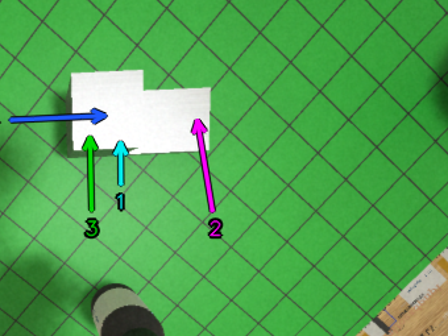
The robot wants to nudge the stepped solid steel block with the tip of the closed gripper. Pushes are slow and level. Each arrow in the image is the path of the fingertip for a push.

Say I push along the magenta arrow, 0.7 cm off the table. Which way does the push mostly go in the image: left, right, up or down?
up

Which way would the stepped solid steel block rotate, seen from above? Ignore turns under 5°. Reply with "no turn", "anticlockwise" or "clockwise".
anticlockwise
